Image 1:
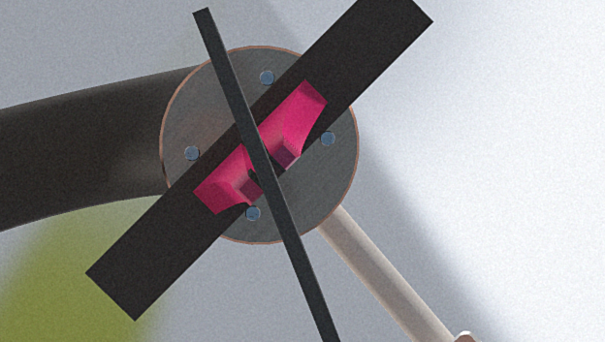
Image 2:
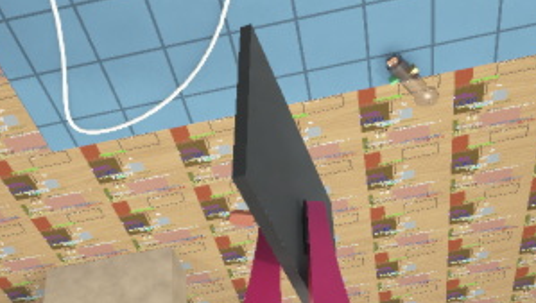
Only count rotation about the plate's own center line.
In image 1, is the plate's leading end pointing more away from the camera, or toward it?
toward
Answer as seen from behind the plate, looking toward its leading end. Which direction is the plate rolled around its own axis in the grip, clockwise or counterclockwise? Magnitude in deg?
counterclockwise, 23 degrees
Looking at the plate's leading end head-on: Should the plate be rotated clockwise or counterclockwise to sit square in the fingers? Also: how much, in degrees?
counterclockwise, 23 degrees
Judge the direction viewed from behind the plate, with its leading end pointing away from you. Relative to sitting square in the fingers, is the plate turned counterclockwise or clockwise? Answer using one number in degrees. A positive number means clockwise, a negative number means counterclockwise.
-23
